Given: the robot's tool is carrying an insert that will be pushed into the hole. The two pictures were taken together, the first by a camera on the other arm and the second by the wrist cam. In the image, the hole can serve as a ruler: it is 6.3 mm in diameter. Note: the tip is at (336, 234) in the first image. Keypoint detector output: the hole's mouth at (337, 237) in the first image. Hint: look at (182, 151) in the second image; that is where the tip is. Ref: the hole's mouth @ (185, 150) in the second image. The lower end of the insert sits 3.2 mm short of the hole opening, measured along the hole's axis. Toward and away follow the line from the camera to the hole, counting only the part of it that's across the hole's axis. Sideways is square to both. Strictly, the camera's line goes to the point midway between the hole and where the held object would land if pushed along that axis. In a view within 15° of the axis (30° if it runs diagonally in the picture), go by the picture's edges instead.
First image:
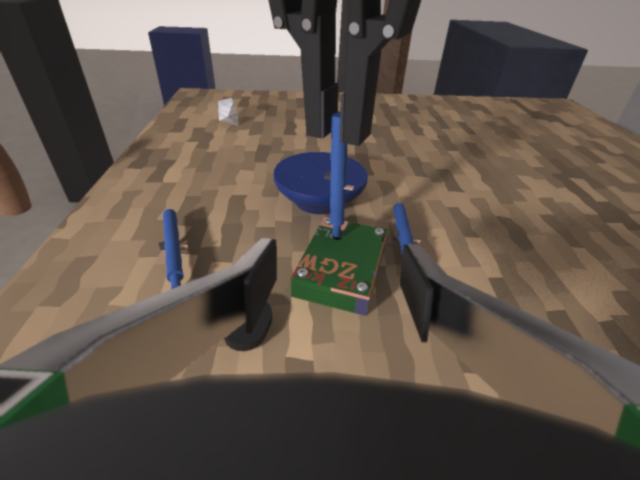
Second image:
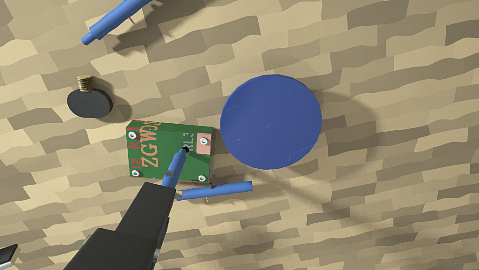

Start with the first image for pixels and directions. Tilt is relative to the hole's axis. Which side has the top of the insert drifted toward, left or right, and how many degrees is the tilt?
Left, 2°

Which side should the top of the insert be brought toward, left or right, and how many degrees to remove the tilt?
Right, 2°

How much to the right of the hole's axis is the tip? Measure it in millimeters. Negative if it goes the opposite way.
-0.6

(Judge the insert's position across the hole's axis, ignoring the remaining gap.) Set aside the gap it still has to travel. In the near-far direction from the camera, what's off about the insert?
It's too near the camera.

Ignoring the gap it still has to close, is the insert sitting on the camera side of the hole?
Yes

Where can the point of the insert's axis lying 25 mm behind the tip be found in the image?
(337, 203)

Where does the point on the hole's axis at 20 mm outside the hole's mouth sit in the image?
(339, 212)

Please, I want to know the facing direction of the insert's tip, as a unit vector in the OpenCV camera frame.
[0.00, 0.78, 0.62]

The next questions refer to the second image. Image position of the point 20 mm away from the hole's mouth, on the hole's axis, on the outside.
(180, 163)

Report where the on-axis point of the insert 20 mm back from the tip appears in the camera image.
(177, 163)

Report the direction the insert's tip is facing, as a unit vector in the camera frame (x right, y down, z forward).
[0.00, -0.40, 0.92]

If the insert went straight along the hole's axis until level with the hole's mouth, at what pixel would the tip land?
(183, 149)

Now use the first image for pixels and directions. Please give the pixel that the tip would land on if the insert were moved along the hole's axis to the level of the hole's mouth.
(336, 238)

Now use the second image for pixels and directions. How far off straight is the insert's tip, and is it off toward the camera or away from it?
2°, away from the camera

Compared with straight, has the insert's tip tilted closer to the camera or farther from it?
Farther from the camera.
